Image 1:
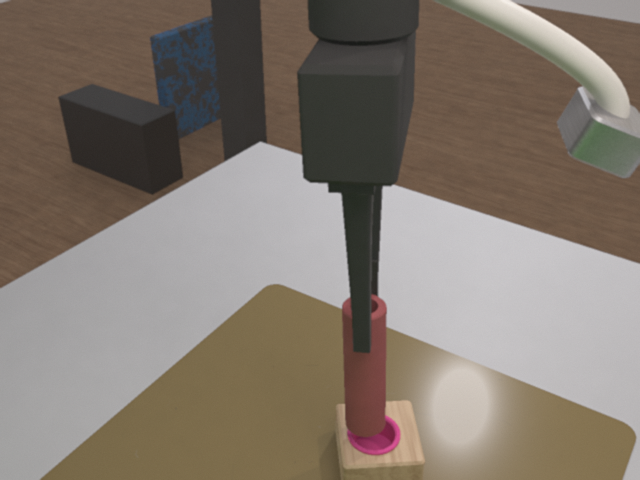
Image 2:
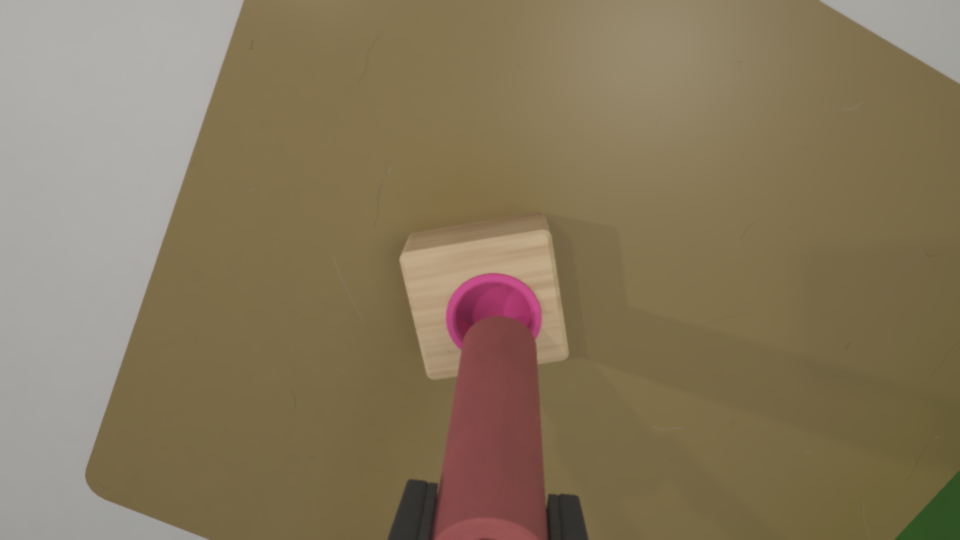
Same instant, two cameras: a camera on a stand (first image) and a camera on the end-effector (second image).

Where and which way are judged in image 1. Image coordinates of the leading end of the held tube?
(365, 421)
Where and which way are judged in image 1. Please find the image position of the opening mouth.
(373, 432)
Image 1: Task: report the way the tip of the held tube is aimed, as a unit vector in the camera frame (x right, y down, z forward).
[0.04, 0.85, 0.52]
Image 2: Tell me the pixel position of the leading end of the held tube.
(499, 349)
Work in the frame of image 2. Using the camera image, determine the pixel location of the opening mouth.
(493, 319)
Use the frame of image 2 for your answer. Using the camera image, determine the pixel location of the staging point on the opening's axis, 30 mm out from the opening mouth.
(493, 357)
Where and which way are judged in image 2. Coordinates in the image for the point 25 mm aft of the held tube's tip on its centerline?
(497, 387)
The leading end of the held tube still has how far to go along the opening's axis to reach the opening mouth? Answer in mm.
11.9 mm
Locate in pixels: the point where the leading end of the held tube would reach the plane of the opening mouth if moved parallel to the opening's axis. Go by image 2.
(499, 334)
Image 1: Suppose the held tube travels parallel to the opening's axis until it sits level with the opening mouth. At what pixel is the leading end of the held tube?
(364, 433)
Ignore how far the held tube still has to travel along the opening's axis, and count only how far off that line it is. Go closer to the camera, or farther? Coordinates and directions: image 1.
Farther.
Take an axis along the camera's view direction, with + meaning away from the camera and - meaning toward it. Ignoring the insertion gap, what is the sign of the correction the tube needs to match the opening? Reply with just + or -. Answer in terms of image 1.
+
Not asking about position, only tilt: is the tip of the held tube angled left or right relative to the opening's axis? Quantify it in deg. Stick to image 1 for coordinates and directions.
right, 2.4°
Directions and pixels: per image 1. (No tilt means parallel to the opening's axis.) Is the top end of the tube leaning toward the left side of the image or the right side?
Left side
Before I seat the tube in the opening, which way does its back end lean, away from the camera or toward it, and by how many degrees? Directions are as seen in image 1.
Away from the camera, by 2.1 degrees.
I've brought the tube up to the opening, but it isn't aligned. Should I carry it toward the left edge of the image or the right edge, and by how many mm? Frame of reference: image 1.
The right edge, 6.2 mm
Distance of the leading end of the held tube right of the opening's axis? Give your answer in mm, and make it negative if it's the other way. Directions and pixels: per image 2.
2.0
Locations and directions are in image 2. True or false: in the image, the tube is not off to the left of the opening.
True
